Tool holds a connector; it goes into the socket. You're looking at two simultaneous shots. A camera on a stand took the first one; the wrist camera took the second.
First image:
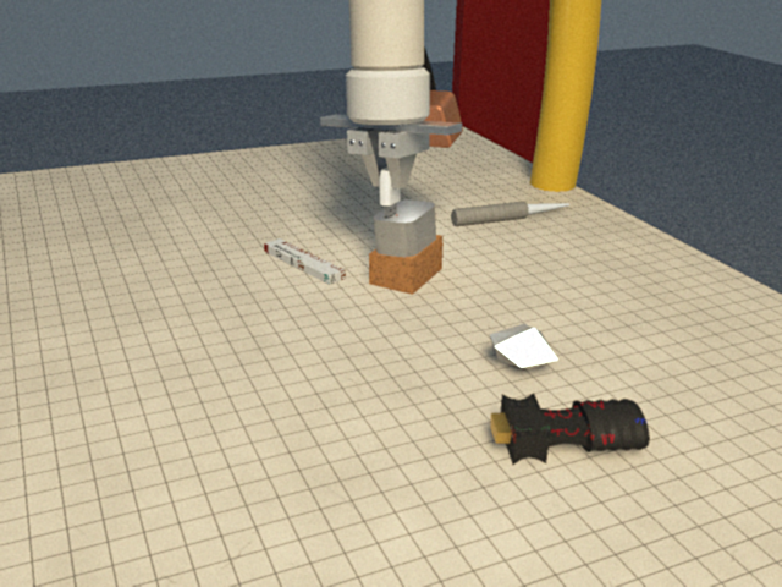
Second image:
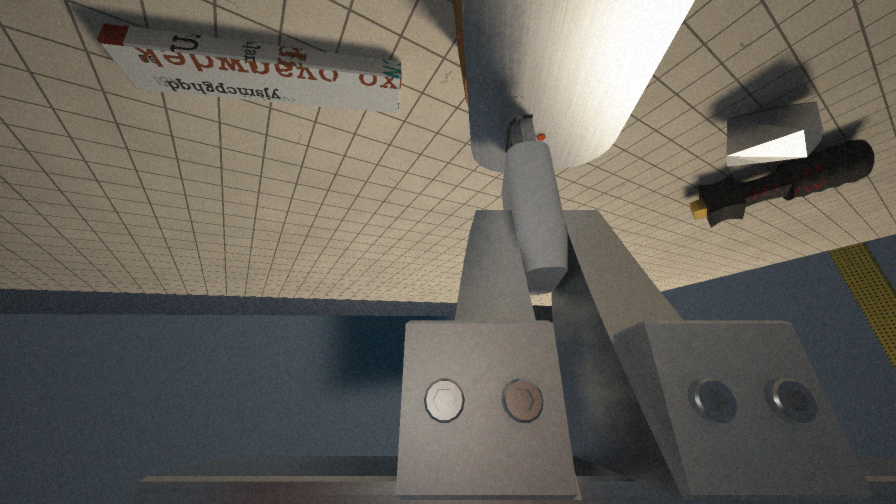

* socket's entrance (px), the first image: [390, 215]
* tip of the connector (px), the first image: [390, 214]
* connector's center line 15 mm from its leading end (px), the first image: [389, 195]
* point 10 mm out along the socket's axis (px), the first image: [389, 202]
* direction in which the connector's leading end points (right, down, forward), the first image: [0.01, 0.93, 0.37]
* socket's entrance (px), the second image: [517, 138]
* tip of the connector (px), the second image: [517, 141]
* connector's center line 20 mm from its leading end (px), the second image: [529, 214]
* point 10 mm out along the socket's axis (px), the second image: [521, 174]
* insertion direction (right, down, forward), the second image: [-0.01, -0.94, 0.35]
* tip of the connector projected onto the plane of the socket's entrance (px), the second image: [517, 139]
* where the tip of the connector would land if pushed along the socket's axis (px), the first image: [390, 215]
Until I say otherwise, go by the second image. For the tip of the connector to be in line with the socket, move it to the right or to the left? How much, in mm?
0 mm
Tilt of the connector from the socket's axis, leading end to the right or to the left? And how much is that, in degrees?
2 degrees left
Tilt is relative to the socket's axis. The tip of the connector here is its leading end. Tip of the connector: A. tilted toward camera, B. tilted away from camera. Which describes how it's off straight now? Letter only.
B
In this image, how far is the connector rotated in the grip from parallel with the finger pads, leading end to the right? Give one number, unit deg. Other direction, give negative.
-2
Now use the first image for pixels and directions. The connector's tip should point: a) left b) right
b
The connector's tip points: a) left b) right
a
